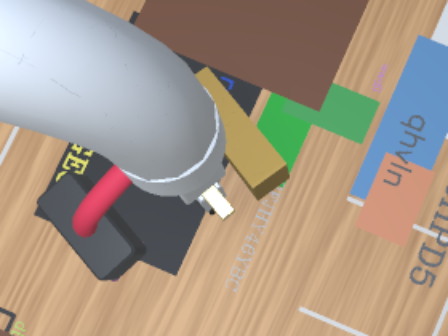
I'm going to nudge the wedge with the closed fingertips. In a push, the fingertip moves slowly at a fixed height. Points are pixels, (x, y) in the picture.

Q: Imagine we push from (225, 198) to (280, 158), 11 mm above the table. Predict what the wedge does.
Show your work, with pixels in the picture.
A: In the picture, it goes mostly right.
The center of mass is at (242, 144).
The push's line passes below the center of mass.
Pushing right, below the center of mass, turns it counterclockwise.
Answer: It slides, and turns counterclockwise by about 35° (seen from above).
